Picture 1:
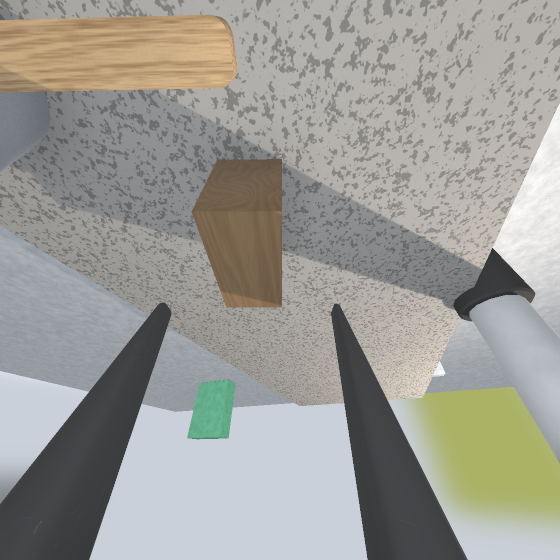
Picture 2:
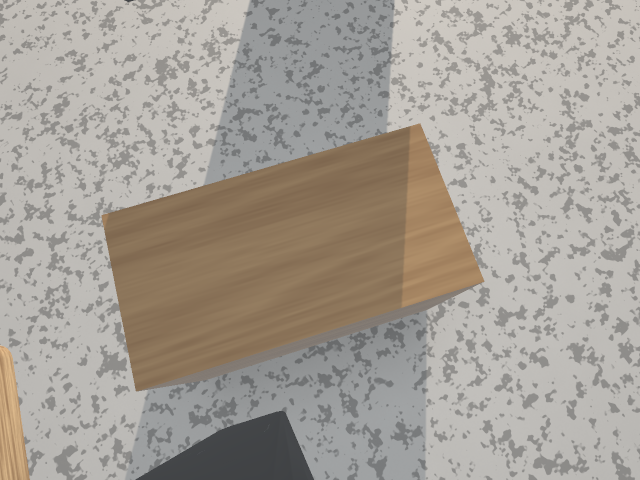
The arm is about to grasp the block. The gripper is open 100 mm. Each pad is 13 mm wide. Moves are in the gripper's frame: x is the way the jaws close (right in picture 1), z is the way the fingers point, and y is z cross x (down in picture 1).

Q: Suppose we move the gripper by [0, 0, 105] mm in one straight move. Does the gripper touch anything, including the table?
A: No.
